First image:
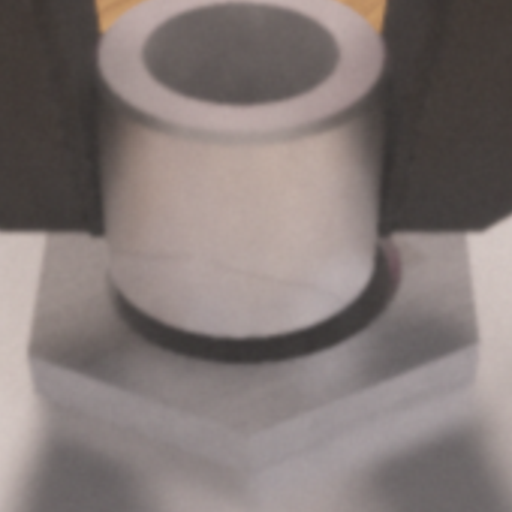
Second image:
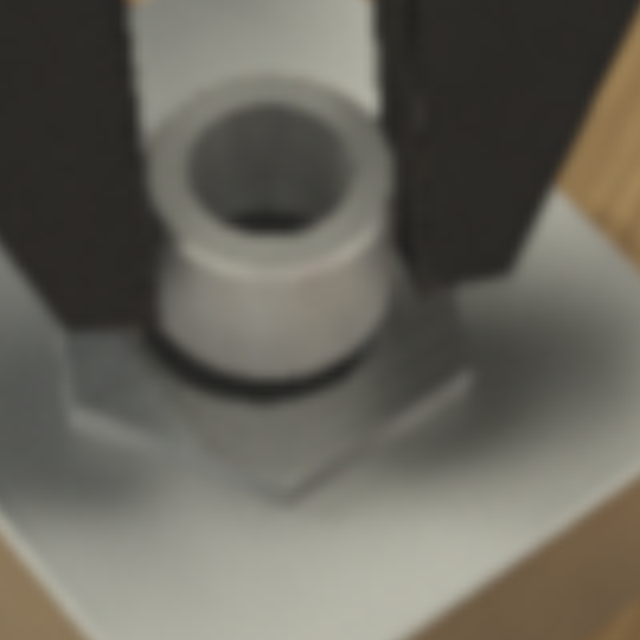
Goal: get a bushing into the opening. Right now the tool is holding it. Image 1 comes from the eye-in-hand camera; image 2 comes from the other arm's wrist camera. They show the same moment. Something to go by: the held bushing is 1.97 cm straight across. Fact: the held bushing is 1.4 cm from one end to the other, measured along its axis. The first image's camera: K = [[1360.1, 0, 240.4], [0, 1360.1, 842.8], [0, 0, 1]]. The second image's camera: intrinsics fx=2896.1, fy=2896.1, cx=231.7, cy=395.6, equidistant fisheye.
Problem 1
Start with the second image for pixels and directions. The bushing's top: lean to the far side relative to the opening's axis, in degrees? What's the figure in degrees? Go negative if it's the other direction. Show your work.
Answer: Bottom at (268,274)
10 mm back along its center line: (269,202)
If it were straight, that would be at (275,202)
The difference has a component of 0.2 px to the far side
At about 10.43 px/mm, that's 0.2 / 10.43 = 0.0 mm
Its top leans asin(0.0 / 10) = 0° that way
Answer: 0
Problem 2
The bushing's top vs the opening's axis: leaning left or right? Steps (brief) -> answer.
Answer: Bottom at (268,274)
10 mm back along its center line: (269,202)
If it were straight, that would be at (275,202)
The difference has a component of 6.0 px left
At about 12.82 px/mm, that's 6.0 / 12.82 = 0.5 mm
Its top leans asin(0.5 / 10) = 3° that way, so its bottom points right
Answer: Left
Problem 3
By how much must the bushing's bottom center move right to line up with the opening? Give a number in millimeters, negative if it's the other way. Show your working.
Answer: Bottom at (268,274), opening at (257,288)
Gap along the axis ≈ 1.7 mm
Pushed straight in, it lands at (267,285)
Its miss has a component of 9.6 px right
Scale that way ≈ 12.3 px/mm
Offset = 9.6 / 12.3 = 0.8 mm
Answer: -0.8
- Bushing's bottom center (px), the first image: (240,251)
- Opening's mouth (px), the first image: (253,269)
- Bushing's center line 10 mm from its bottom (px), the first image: (240,117)
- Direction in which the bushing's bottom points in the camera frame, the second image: [0.00, 0.53, 0.85]
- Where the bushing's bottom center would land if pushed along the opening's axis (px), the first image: (241,271)
